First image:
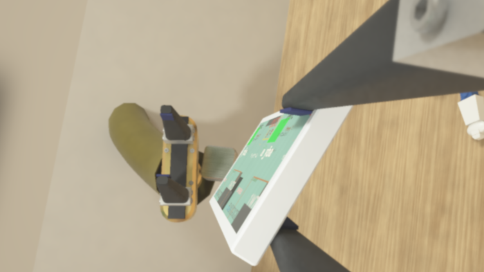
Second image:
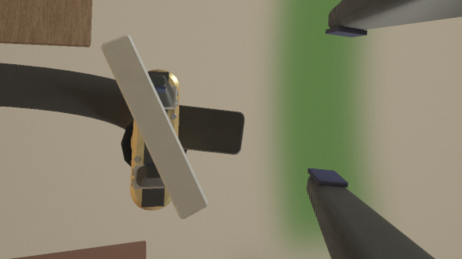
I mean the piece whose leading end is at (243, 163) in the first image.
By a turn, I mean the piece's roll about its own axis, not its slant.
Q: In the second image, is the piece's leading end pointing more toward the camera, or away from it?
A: Toward

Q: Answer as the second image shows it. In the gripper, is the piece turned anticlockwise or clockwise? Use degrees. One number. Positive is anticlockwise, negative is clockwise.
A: +26

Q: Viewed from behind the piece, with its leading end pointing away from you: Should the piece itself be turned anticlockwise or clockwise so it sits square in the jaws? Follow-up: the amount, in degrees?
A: Anticlockwise, 26 degrees
